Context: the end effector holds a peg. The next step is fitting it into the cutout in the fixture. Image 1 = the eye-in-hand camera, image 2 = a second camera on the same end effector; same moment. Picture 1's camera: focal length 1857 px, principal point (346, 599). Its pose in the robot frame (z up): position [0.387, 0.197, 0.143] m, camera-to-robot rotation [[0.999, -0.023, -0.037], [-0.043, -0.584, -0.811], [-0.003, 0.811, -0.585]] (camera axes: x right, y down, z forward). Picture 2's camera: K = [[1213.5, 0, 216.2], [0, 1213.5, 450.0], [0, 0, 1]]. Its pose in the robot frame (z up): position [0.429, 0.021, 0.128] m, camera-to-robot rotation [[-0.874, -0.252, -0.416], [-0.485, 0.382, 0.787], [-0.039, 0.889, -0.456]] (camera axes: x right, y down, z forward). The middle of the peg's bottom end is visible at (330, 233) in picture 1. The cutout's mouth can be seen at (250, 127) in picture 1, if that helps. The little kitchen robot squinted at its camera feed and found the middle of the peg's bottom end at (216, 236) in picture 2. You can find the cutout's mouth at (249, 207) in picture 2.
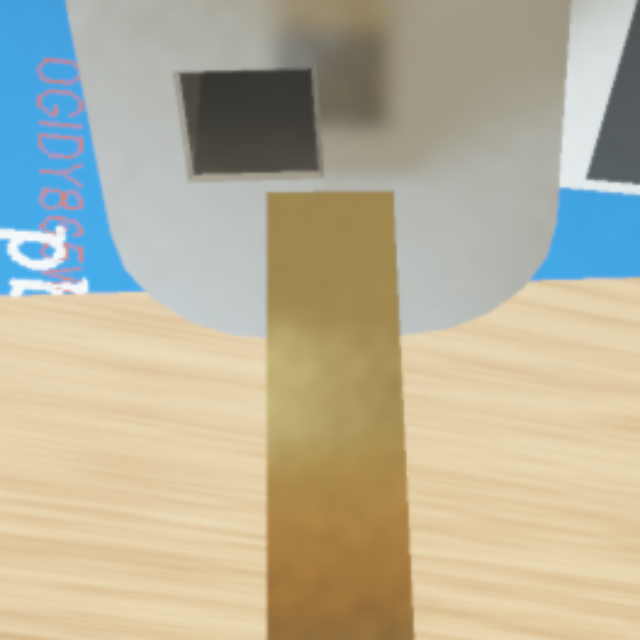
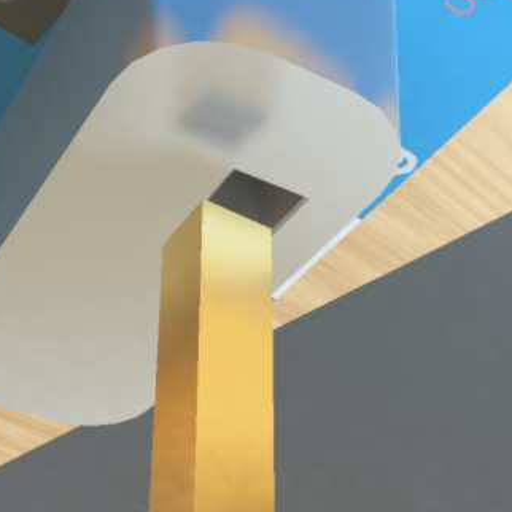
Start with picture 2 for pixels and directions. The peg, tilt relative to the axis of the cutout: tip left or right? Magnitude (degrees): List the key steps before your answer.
Tip at (216, 236)
30 mm back along its center line: (211, 484)
If it were straight, that would be at (203, 497)
The difference has a component of 7.4 px right
At about 10.88 px/mm, that's 7.4 / 10.88 = 0.7 mm
Its tail end leans asin(0.7 / 30) = 1° that way, so its tip points left
Answer: left, 1 degree
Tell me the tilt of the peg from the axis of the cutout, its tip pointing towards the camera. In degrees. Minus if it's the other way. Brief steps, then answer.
Tip at (216, 236)
30 mm back along its center line: (211, 484)
If it were straight, that would be at (203, 497)
The difference has a component of 12.1 px towards the camera
At about 4.64 px/mm, that's 12.1 / 4.64 = 2.6 mm
Its tail end leans asin(2.6 / 30) = 5° that way, so its tip points away from the camera
Answer: -5
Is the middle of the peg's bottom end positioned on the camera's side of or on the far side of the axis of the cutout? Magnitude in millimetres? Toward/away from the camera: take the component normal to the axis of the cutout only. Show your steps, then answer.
Picture 2: tip at (216, 236), cutout at (249, 207)
Picture 1: tip at (330, 233), cutout at (250, 127)
Let g be the gap along the axis, d the offset away from picture 2's camera, and s the offset to the right in picture 2
s ≈ -3.5 mm
In picture 2 it looks 3.0 mm out along the axis: 0.78 g + 0.62 d + 0.01 s = 3.0
In picture 1 it looks 6.5 mm out along the axis: 0.64 g - 0.62 d + 0.44 s = 6.5
Solving: g = 7.8 mm, d = -4.9 mm
Answer: camera's side, 4.9 mm
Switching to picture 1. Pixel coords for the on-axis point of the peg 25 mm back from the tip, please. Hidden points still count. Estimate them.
(337, 552)
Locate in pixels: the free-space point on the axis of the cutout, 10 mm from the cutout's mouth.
(245, 229)
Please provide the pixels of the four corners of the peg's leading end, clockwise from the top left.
(266, 190), (393, 188), (390, 273), (270, 275)
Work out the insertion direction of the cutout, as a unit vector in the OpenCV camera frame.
[0.00, -0.81, 0.58]
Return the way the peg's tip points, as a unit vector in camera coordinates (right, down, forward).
[-0.02, -0.86, 0.51]
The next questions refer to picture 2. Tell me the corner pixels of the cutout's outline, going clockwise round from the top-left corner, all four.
(235, 171), (304, 199), (263, 240), (196, 215)
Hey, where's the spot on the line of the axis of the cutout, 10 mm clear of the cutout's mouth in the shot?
(247, 282)
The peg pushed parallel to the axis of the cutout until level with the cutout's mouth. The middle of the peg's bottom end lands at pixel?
(219, 177)
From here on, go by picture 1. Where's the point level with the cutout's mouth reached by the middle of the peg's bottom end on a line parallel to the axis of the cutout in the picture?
(331, 154)
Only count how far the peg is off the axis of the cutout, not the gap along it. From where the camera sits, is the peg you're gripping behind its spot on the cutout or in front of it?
Behind
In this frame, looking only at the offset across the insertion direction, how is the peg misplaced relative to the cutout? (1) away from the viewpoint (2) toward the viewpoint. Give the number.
1
